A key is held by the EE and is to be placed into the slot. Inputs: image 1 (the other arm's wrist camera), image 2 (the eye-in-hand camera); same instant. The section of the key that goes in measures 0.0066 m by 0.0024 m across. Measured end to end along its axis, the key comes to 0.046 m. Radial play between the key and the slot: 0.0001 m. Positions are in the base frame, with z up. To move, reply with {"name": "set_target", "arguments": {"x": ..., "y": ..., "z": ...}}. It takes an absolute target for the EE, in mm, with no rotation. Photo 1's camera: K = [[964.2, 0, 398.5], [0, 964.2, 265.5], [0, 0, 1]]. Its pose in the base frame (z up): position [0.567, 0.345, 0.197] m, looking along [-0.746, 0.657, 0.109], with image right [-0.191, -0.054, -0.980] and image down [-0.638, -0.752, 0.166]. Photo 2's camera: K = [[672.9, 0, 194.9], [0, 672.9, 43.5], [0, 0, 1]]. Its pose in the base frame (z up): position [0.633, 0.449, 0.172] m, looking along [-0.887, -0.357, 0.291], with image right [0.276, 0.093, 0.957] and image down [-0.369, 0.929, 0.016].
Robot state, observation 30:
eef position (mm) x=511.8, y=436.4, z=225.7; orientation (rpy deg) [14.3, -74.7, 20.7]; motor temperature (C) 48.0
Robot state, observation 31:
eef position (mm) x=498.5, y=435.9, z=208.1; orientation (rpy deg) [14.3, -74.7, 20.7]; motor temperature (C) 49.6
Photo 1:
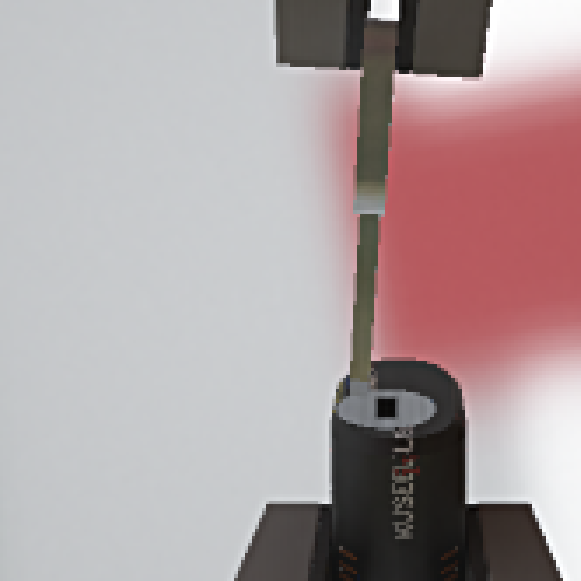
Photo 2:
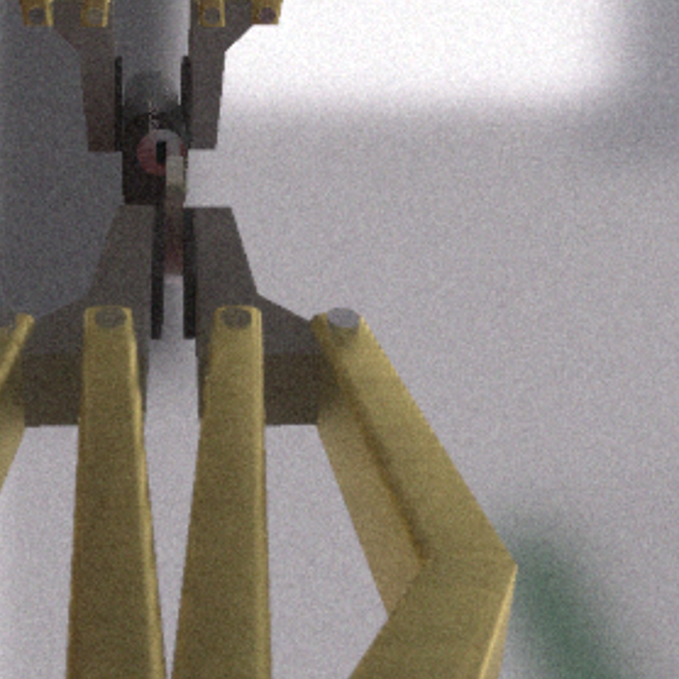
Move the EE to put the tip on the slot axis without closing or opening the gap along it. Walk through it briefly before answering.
Now at x=498.5, y=435.9, z=208.1
Move by x=-1.2, y=0.6, z=-3.3
x: 498.5 - 1.2 = 497.3
y: 435.9 + 0.6 = 436.5
z: 208.1 - 3.3 = 204.8
So: {"name": "set_target", "arguments": {"x": 497.3, "y": 436.5, "z": 204.8}}
